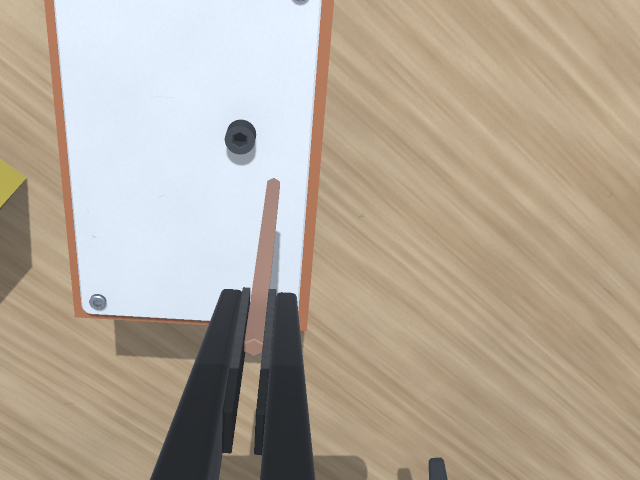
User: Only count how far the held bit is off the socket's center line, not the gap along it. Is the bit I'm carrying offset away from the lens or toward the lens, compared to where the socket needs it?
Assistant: It's offset away from the lens.

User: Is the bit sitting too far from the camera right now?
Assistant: Yes

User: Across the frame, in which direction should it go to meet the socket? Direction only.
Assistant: left

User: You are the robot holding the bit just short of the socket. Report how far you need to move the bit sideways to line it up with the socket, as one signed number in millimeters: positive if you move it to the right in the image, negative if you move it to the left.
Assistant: -11 mm

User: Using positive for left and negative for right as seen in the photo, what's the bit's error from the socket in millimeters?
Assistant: -11 mm
